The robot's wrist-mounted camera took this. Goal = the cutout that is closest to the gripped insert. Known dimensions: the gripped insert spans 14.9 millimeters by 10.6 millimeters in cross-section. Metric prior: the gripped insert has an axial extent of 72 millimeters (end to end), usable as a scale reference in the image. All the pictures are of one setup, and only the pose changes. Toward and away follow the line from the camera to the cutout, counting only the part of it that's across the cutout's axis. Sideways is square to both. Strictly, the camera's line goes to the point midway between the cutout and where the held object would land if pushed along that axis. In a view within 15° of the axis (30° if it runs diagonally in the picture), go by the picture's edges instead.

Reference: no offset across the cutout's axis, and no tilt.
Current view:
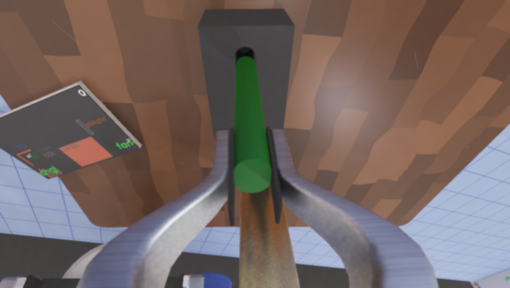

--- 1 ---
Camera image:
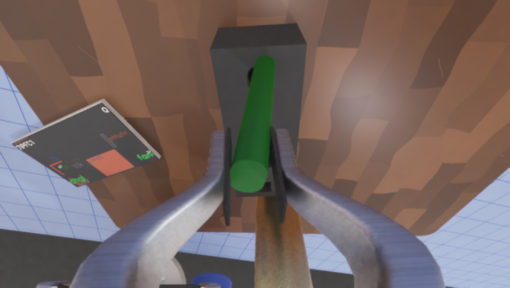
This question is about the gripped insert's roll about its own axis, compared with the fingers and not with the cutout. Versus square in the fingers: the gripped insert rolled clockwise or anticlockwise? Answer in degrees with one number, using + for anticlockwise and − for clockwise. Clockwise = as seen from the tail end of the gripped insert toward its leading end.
-11.2
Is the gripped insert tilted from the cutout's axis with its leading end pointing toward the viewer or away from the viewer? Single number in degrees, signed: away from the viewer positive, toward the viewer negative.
-0.3
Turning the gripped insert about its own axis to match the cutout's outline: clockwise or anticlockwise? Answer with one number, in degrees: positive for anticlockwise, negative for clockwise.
14.7
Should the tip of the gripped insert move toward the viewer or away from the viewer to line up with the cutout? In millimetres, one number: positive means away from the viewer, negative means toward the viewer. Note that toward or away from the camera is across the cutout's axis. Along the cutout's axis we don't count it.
9
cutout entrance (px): (257, 80)
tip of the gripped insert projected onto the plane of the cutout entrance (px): (263, 64)
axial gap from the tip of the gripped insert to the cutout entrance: 6 mm

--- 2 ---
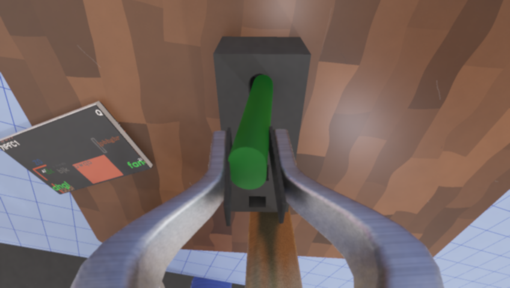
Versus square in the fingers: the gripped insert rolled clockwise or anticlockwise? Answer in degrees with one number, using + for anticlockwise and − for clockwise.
1.7
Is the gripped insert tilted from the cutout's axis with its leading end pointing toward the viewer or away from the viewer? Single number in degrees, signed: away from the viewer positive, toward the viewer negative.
5.8
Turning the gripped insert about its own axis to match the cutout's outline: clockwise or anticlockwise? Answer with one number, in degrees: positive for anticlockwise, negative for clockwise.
-2.5
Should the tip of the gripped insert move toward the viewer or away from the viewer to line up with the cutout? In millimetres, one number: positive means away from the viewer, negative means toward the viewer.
1
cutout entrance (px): (259, 88)
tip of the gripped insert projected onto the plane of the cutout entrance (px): (263, 86)
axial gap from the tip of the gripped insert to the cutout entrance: 2 mm

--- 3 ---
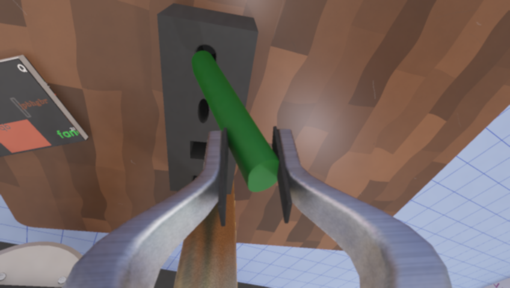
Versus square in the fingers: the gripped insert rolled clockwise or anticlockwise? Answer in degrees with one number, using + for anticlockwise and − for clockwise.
-1.4
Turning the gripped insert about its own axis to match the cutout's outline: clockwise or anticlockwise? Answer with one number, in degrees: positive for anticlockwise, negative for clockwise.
-9.9
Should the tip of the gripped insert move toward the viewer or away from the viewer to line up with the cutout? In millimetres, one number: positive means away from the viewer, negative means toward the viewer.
2
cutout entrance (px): (205, 59)
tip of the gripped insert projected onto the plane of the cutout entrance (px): (205, 56)
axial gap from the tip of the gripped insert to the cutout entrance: 14 mm
